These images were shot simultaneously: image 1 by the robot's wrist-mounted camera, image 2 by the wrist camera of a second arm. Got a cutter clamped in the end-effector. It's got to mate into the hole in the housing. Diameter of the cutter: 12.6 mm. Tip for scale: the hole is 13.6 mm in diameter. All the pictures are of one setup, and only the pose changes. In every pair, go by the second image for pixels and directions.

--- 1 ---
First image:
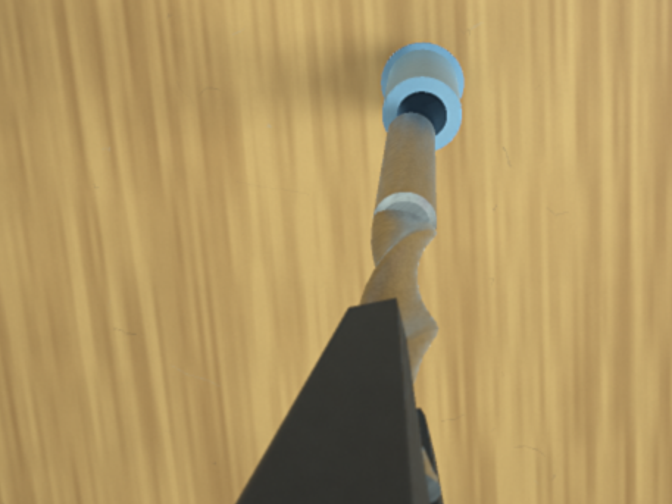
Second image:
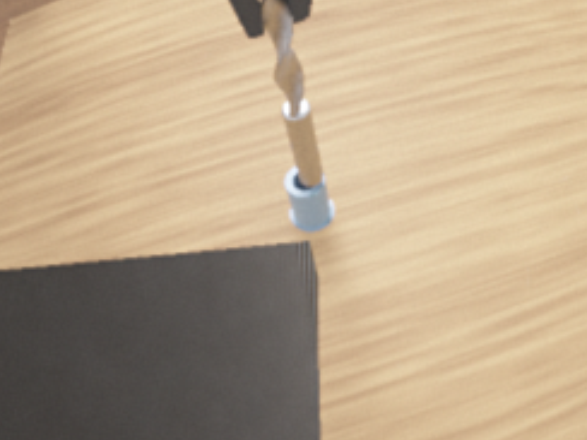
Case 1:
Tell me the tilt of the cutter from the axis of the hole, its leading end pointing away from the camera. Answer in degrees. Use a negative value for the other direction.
0.3

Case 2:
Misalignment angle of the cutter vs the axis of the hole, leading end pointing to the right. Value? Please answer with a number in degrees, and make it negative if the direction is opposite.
0.8

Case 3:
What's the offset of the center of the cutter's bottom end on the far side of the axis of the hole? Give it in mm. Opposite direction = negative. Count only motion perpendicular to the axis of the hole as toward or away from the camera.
-2.7

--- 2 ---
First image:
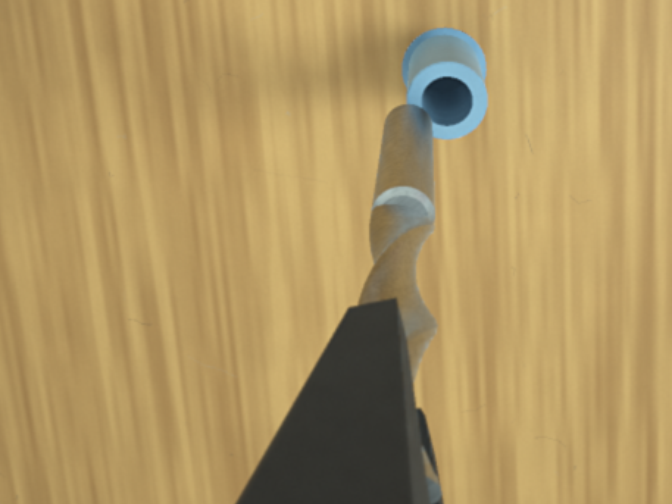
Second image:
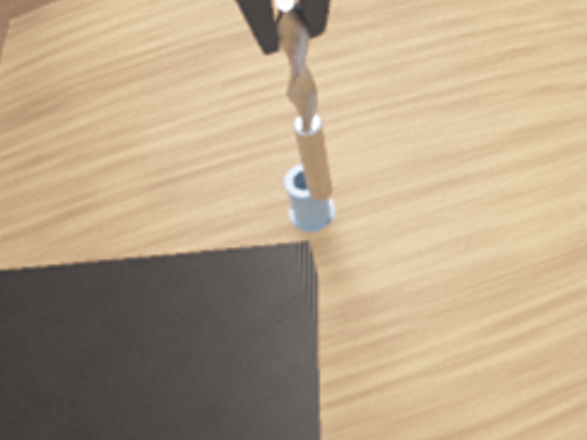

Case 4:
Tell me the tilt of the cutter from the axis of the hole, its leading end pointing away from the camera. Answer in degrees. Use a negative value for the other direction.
0.0

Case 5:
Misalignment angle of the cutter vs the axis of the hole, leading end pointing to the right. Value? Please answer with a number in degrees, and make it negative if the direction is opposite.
0.0

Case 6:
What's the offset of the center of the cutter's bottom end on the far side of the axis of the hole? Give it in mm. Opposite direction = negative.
-9.9
